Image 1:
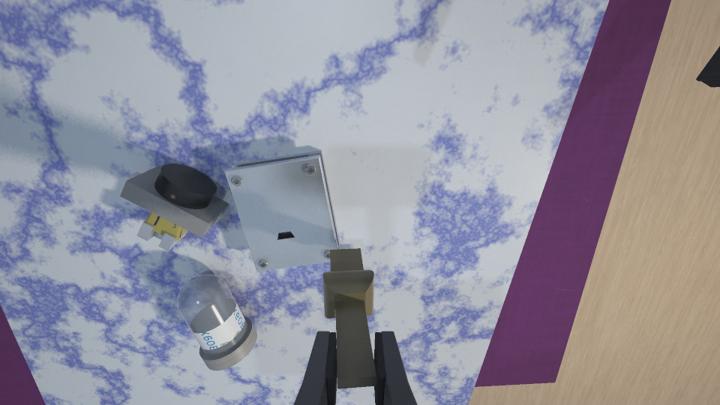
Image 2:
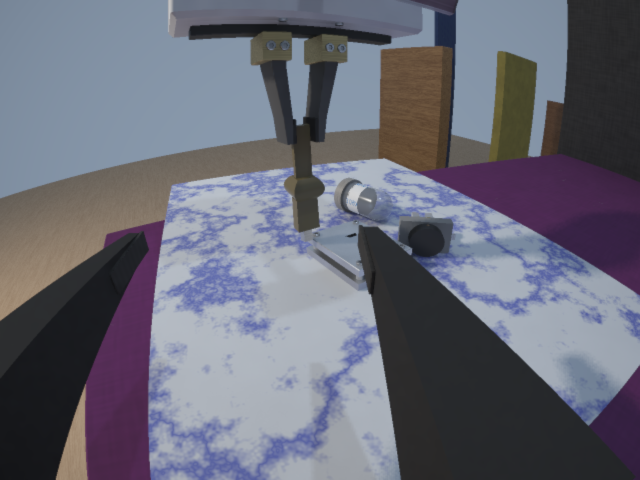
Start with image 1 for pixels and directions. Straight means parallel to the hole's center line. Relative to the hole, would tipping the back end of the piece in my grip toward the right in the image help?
No
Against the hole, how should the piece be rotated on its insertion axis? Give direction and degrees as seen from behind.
Anticlockwise 8°
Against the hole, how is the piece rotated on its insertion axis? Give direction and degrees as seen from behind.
Clockwise 8°
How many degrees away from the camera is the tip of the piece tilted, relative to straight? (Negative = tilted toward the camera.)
4°
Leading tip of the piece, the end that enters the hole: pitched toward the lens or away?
Away
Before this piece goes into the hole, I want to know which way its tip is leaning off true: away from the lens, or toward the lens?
Away from the lens
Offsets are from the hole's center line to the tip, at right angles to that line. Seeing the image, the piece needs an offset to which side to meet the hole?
The left
